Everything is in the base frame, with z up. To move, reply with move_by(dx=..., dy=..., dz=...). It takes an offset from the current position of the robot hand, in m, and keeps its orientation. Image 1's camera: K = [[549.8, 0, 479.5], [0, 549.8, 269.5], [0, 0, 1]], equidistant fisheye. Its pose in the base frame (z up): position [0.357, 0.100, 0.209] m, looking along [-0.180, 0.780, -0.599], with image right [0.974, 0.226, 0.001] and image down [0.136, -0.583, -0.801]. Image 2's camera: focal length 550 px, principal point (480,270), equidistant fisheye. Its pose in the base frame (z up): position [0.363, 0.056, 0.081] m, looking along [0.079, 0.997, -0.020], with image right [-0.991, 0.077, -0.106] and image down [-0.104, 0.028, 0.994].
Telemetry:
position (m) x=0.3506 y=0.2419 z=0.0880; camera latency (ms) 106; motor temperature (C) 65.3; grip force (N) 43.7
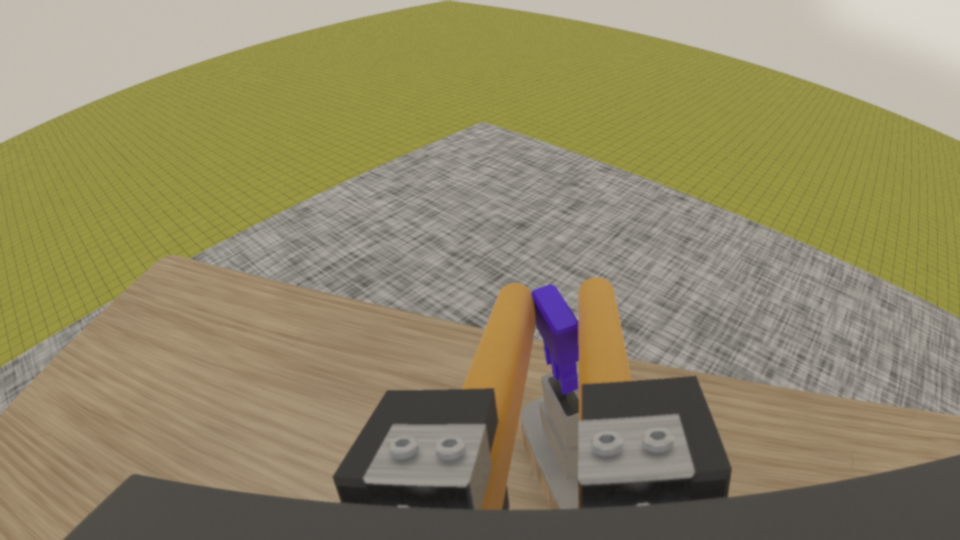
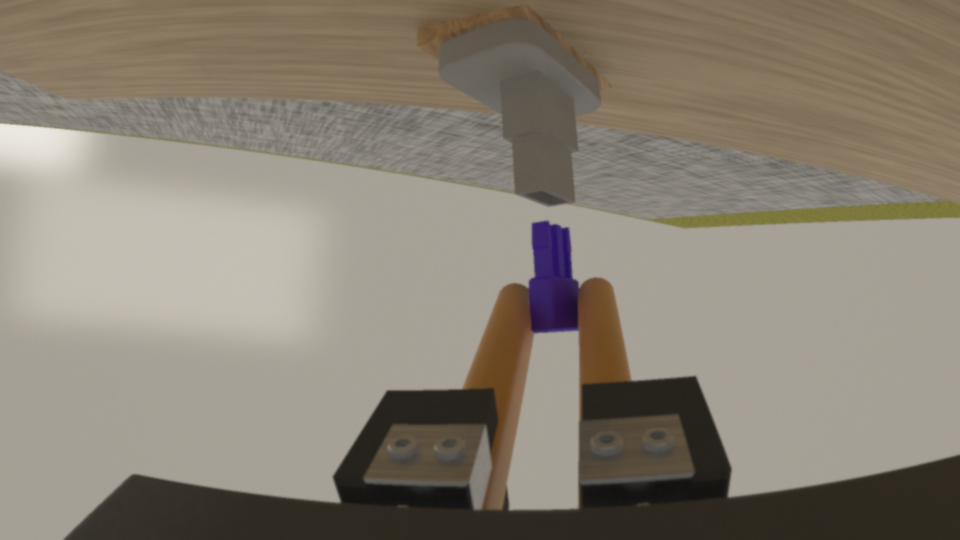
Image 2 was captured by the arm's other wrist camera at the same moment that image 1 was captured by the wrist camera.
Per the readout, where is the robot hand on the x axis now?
0.3506
